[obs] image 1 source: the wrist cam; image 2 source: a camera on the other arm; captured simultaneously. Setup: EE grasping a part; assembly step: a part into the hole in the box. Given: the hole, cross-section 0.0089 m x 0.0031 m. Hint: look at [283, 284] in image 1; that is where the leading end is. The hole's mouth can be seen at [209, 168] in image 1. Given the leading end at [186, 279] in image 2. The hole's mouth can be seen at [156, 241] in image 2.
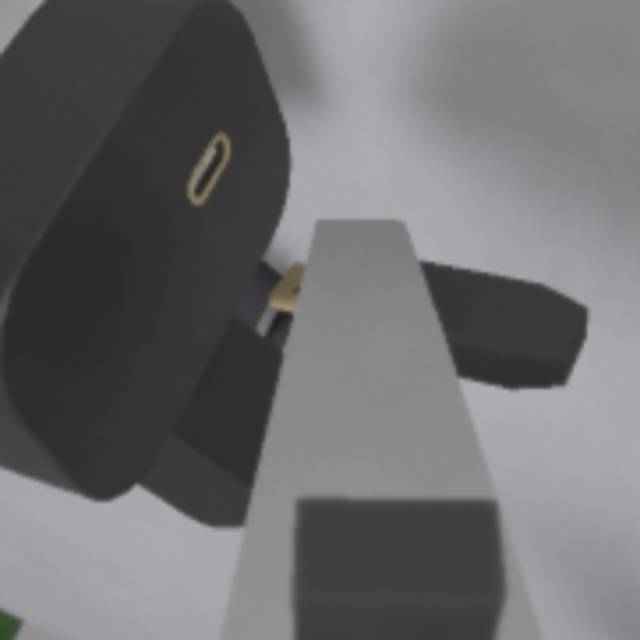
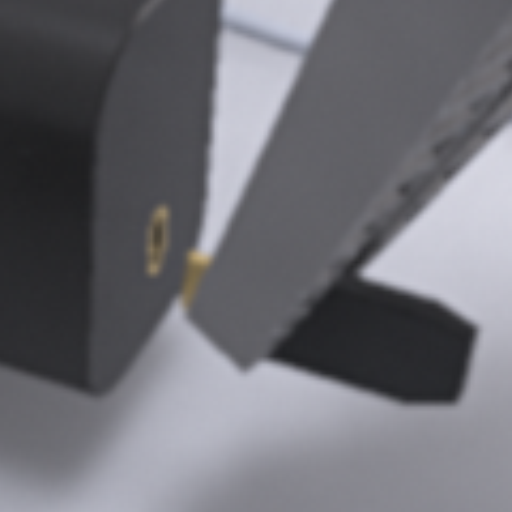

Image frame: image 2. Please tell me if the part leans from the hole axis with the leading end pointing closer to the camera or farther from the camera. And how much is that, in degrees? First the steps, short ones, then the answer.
If it were straight, the part would be seen about 74° from end-on
It's seen about 74° from end-on
Its tail end leans 74 - 74 = 0°
Final answer: 0°
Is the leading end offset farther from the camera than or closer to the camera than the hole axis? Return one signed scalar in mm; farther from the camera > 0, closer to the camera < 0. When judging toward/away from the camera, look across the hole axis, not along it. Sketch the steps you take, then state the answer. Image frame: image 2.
Image 2: leading end at [186, 279], hole at [156, 241]
Image 1: leading end at [283, 284], hole at [209, 168]
Let g be the gap along the axis, d the offset away from image 2's camera, and s the offset downward in image 2
s ≈ 3.7 mm
In image 2 it looks 5.2 mm out along the axis: 0.96 g + 0.29 d = 5.2
In image 1 it looks 13.2 mm across the axis (down is positive): -0.98 d - 0.21 s = 13.2
Solving: g = 9.7 mm, d = -14.3 mm
Final answer: -14.3
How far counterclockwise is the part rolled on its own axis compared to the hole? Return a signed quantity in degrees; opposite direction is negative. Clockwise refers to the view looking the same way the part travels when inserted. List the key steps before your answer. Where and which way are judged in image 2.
Across its leading end, its midline runs from [181, 306] to [191, 251]
Matched to the hole, that would run from [184, 302] to [188, 254]
So it's rolled about 16° clockwise
Final answer: -16
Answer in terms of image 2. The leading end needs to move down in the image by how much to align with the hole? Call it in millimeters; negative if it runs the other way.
-3.7
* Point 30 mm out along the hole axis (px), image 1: [429, 205]
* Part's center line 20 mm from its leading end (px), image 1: [426, 314]
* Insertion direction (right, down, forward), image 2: [-0.92, -0.27, 0.27]
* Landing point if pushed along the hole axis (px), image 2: [119, 257]
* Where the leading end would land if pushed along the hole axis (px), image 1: [218, 270]
